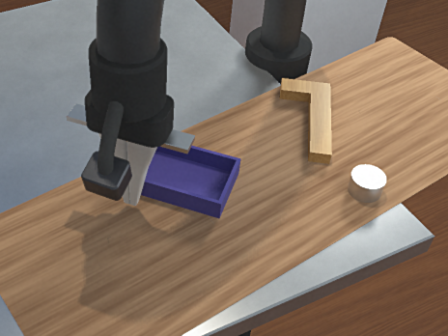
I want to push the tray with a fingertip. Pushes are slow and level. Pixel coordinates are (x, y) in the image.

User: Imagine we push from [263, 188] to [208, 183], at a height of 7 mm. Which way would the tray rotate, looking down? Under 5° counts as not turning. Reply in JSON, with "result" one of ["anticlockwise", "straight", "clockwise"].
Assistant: {"result": "straight"}
